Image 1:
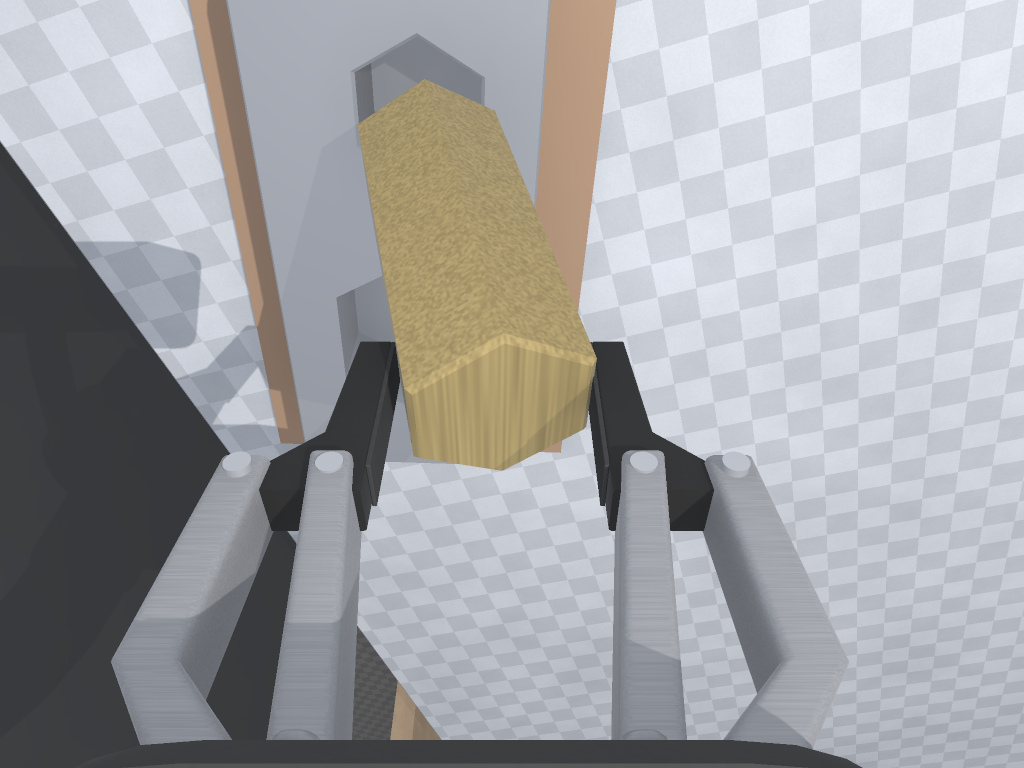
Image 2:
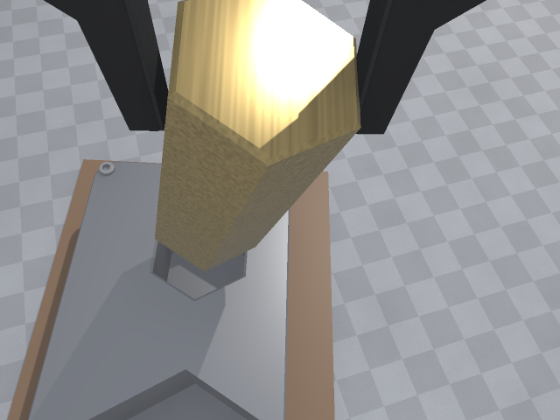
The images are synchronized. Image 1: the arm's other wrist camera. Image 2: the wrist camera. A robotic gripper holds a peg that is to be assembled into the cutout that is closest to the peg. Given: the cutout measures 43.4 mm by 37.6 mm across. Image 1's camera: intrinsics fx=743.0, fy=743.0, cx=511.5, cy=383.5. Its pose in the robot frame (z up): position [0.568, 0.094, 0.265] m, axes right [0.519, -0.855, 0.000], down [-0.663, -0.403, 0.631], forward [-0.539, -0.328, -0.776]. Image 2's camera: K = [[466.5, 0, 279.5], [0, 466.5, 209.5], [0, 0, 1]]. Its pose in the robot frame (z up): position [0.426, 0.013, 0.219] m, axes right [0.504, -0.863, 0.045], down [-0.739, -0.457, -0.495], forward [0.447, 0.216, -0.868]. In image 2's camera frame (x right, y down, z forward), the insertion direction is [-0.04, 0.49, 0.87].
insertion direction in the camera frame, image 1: [0.00, -0.63, 0.78]
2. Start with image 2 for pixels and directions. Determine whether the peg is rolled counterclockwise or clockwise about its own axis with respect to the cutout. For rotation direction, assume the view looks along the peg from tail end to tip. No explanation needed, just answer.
counterclockwise
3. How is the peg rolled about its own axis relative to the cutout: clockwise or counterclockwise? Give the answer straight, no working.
counterclockwise
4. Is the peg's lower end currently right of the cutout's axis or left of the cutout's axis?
right
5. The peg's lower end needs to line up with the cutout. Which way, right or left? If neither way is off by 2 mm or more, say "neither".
left
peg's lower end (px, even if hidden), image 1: (429, 150)
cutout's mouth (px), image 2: (200, 249)
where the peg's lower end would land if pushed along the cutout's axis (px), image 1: (437, 113)
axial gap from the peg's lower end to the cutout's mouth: 28.9 mm
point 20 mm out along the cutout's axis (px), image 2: (195, 227)
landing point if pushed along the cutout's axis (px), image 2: (213, 249)
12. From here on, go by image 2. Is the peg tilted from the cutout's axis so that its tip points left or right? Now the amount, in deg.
left, 10 deg
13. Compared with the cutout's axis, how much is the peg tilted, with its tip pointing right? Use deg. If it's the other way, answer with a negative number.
-10
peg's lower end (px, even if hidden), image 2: (207, 216)
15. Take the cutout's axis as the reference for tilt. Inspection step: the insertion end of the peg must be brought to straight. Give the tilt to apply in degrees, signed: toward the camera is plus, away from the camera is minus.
13°
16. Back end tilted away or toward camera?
toward
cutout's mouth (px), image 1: (419, 113)
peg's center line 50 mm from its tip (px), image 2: (231, 160)
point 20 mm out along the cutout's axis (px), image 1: (412, 138)
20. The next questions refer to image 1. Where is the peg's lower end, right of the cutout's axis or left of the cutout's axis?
right
